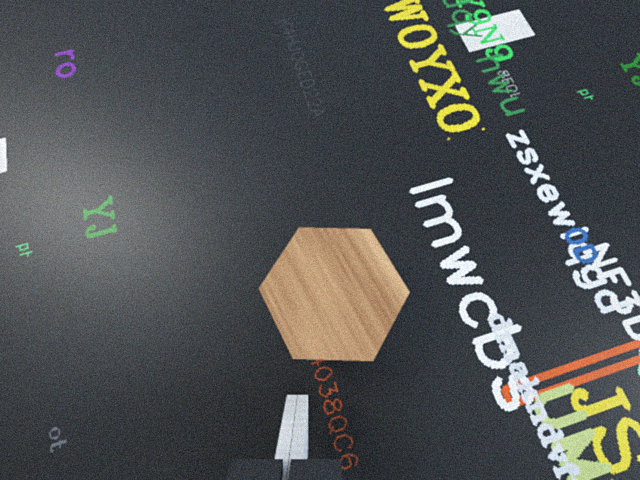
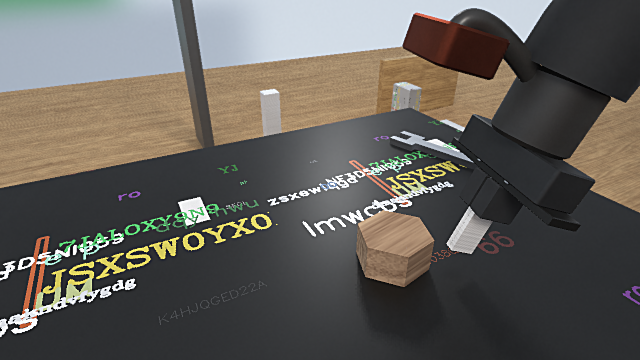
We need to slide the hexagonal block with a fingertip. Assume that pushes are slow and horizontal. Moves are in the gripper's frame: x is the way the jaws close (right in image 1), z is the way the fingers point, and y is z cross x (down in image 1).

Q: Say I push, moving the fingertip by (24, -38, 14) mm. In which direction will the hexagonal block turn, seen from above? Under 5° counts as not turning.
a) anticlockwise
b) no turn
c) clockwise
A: a
